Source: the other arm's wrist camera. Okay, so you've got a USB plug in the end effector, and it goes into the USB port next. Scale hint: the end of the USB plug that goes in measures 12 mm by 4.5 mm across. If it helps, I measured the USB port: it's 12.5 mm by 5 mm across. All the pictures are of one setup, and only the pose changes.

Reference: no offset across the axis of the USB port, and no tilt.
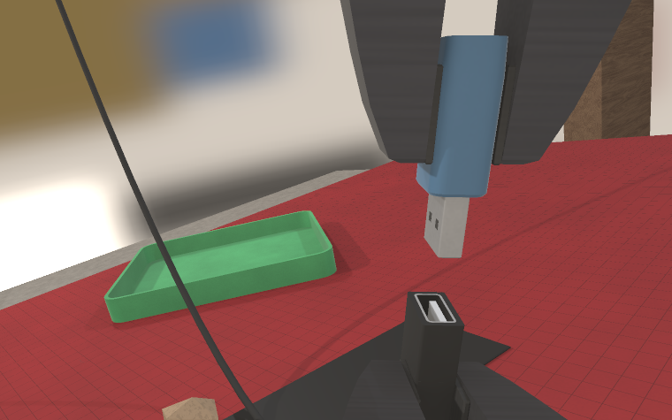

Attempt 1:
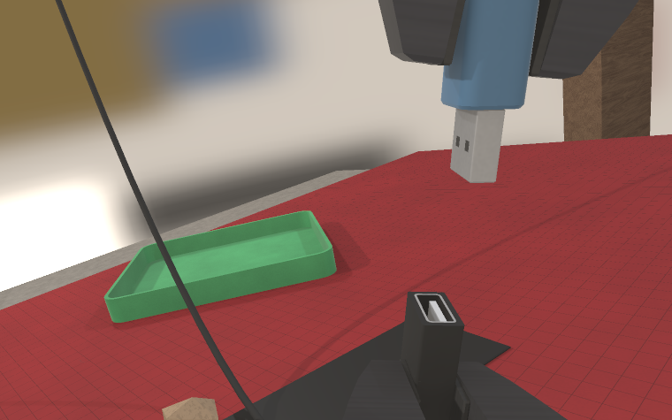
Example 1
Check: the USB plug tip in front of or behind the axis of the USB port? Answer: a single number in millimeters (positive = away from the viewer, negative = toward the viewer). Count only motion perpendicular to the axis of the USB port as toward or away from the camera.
-3.2
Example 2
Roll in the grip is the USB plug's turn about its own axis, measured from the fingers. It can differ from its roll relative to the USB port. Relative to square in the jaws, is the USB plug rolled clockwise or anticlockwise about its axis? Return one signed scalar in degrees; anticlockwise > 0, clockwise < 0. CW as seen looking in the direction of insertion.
0
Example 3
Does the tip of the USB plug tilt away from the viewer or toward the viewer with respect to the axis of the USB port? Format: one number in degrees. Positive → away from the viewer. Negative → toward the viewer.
2
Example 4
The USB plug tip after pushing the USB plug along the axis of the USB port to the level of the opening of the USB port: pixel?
(451, 316)
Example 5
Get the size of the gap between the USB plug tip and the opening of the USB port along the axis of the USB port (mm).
28.6
